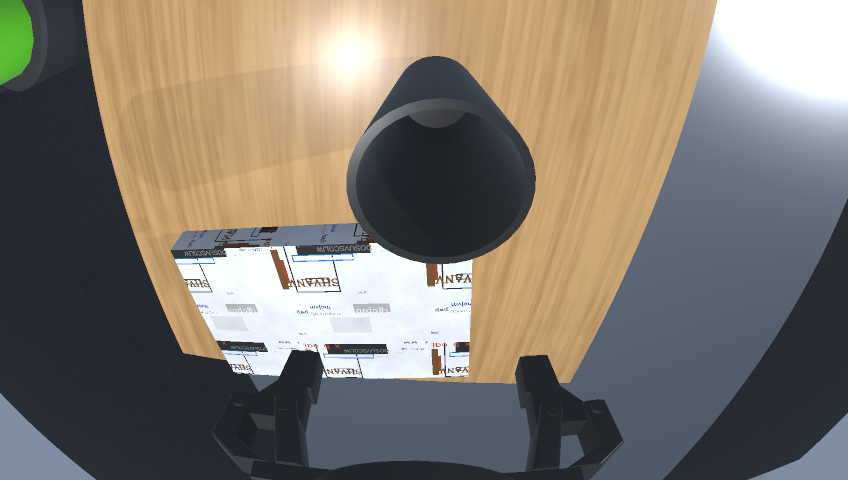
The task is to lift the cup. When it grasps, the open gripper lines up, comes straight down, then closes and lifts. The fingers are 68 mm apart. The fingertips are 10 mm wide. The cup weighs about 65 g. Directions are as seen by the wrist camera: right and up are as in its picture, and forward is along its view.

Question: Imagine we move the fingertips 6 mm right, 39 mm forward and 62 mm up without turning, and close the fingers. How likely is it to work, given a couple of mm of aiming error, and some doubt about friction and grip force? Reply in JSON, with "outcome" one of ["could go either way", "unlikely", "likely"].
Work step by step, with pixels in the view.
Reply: Open fingertips: (356, 192) and (514, 195)
Their height above the table: 85 mm
Way in: clear.
The fingers overlap it by 29 mm from their tips.
Width at the pads: 57 mm
Once gripped, the pads press on it about 20° from head-on.
Weight: about 65 g
Center of mass: (438, 128), 18 mm horizontally from the middle of where it's gripped
The pads can hold that.
Answer: {"outcome": "likely"}

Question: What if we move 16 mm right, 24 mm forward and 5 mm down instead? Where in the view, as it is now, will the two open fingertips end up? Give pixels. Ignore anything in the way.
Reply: (375, 357) and (541, 358)

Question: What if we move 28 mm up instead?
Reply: (319, 280) and (519, 284)
